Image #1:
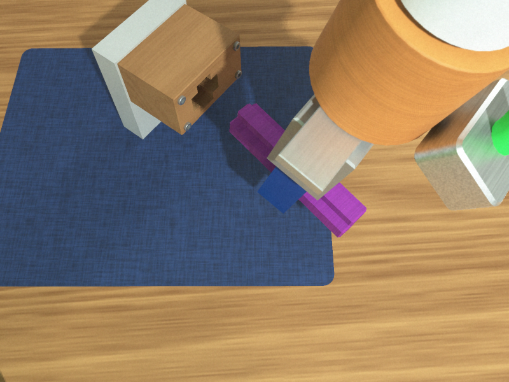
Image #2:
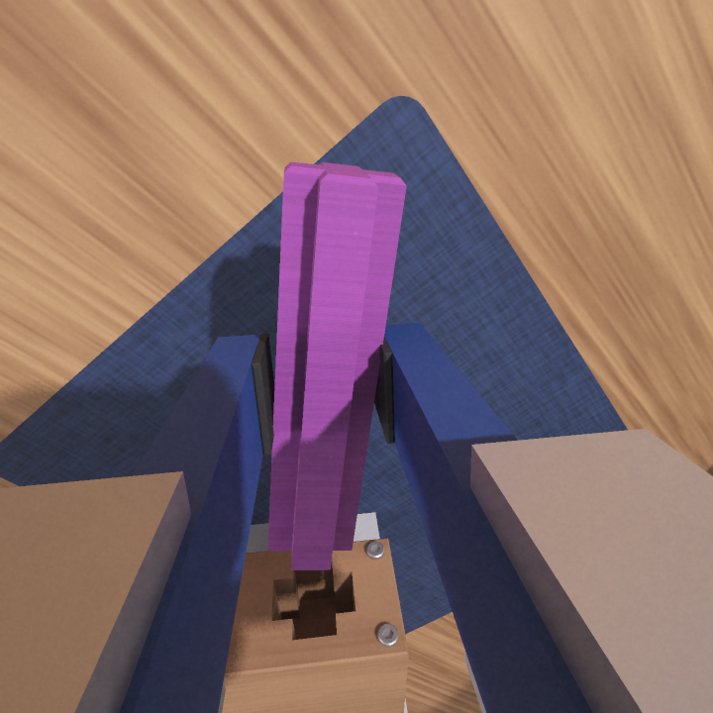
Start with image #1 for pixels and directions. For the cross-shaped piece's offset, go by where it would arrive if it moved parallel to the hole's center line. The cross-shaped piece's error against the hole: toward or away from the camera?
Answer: Toward
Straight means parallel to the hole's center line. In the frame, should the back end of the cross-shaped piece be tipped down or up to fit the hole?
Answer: up
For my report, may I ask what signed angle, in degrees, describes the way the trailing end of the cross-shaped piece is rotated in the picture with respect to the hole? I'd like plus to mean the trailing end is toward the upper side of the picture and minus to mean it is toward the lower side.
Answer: -12°
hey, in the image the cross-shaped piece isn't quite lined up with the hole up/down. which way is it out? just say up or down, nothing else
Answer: down
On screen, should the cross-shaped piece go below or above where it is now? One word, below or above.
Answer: above
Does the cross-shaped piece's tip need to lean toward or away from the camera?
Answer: It needs to lean away from the camera.
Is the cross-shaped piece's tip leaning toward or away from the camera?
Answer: It's leaning toward the camera.
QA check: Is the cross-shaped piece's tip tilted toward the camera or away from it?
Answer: The tip is tilted 3° toward the camera.
